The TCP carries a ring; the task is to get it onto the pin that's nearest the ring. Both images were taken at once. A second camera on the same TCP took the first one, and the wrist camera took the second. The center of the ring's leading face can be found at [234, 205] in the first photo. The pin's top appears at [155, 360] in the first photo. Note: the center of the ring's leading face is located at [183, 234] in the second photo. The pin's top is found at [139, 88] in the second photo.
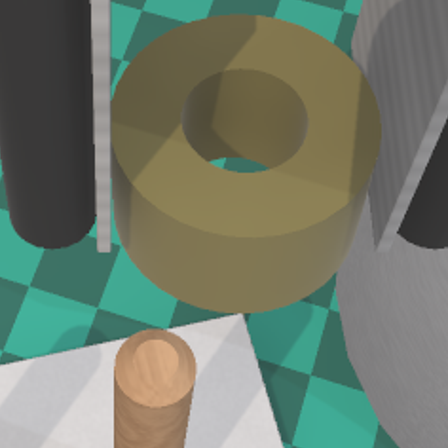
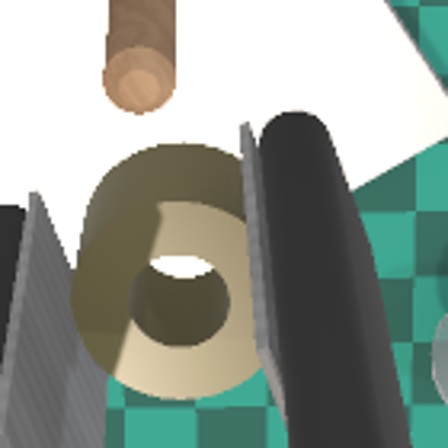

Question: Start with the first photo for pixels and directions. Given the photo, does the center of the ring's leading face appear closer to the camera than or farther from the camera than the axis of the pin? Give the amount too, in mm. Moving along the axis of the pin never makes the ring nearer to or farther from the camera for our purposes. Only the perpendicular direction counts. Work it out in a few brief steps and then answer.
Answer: The first photo: leading end at [234, 205], pin at [155, 360]
The second photo: leading end at [183, 234], pin at [139, 88]
Let g be the gap along the axis, d the offset away from the first photo's camera, and s the offset to the right in the first photo
s ≈ 4.9 mm
In the first photo it looks 11.9 mm out along the axis: 0.36 g + 0.93 d - 0.05 s = 11.9
In the second photo it looks 12.6 mm out along the axis: 0.45 g - 0.87 d - 0.21 s = 12.6
Solving: g = 31.8 mm, d = 0.8 mm
Answer: Farther, 0.8 mm
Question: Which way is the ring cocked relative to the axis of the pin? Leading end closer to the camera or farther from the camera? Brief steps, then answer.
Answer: Leading end at [234, 205]
10 mm back along its center line: [243, 129]
If it were straight, that would be at [247, 135]
The difference has a component of 6.0 px farther from the camera
At about 12.57 px/mm, that's 6.0 / 12.57 = 0.5 mm
Its back end leans asin(0.5 / 10) = 3° that way, so its leading end points closer to the camera
Answer: Closer
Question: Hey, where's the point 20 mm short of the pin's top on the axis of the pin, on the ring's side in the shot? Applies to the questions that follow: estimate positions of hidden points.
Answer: [162, 273]
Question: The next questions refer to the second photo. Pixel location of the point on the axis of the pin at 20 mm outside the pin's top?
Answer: [135, 183]
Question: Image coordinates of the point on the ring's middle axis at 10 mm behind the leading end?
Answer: [179, 294]
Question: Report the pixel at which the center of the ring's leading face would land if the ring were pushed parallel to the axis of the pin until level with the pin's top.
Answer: [181, 73]
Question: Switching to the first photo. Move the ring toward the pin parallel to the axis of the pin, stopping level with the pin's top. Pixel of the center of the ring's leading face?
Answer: [207, 359]
